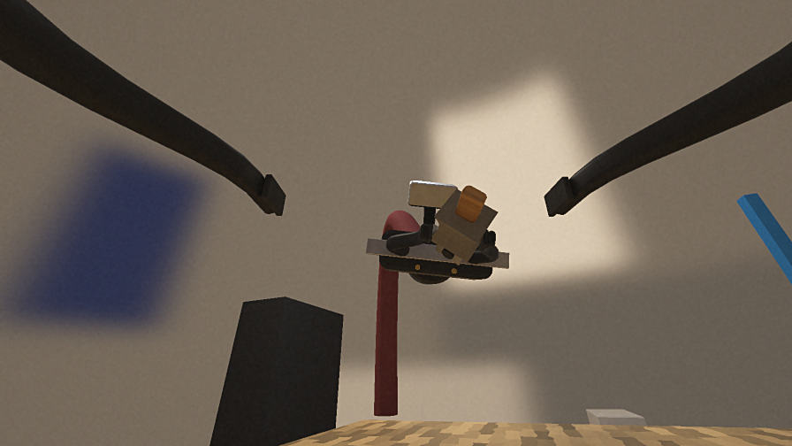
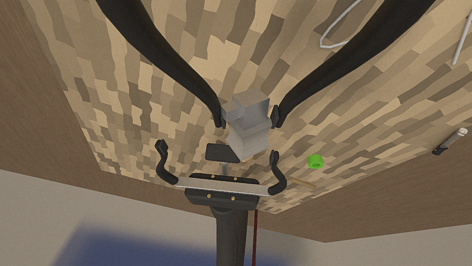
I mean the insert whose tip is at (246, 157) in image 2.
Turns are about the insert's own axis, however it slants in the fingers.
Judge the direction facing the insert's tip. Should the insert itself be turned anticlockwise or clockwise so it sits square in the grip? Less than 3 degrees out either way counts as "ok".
anticlockwise

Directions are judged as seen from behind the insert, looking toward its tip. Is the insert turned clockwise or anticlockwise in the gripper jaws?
anticlockwise

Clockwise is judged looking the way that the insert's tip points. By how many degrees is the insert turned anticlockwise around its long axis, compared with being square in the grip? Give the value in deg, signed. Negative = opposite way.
31

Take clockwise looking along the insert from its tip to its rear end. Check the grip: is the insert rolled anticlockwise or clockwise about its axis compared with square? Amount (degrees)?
31 degrees clockwise

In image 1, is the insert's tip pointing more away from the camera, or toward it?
toward
